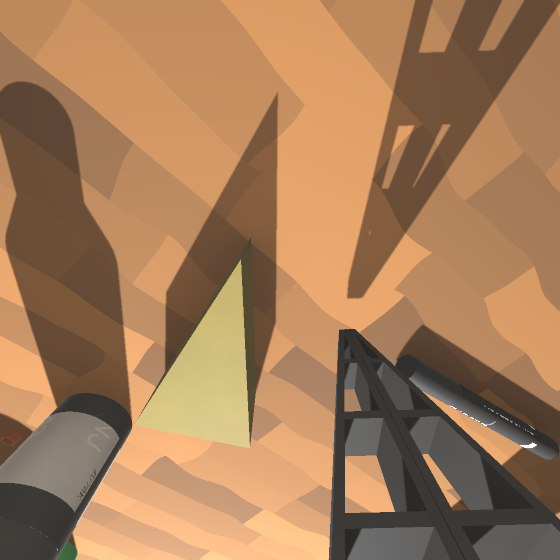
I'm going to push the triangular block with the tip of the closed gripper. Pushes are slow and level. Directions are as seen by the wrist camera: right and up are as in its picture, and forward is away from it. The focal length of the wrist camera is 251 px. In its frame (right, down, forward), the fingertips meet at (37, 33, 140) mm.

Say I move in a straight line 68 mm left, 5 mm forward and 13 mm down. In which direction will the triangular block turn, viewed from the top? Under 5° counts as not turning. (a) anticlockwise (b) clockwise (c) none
c

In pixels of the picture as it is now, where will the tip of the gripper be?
(226, 358)

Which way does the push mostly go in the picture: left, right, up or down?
left

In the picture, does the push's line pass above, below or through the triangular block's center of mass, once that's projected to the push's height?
Through it

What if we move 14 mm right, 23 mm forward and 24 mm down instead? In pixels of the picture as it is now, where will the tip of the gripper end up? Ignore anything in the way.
(358, 367)

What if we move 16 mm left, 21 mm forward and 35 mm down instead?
(313, 384)

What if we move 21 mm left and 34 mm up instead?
(308, 276)
